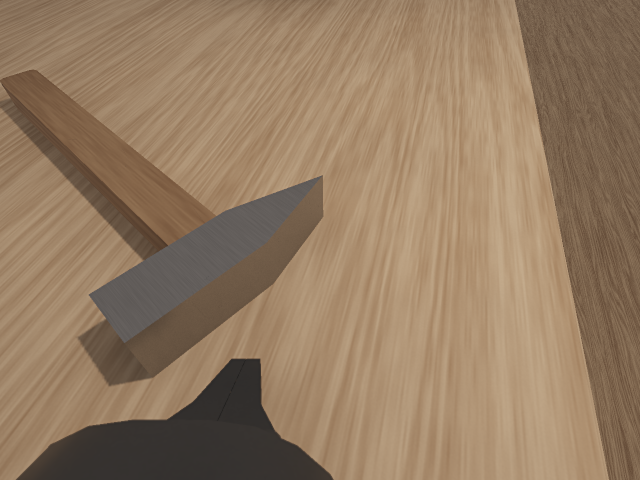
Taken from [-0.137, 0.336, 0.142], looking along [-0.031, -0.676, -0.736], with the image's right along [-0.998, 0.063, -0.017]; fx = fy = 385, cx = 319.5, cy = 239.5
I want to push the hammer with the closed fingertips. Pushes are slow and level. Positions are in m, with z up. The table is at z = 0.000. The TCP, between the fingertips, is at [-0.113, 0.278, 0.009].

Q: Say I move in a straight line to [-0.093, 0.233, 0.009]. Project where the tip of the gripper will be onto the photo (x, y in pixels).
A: [206, 278]

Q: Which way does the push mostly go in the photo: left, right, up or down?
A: up

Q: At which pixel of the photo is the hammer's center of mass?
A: [196, 249]

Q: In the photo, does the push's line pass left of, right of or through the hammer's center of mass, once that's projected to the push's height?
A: Through it

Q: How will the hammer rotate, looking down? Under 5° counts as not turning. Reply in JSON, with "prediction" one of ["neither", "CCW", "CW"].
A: {"prediction": "neither"}

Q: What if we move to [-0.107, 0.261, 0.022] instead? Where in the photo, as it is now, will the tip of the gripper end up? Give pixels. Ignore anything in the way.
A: [226, 316]

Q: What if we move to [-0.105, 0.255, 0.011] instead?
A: [231, 319]
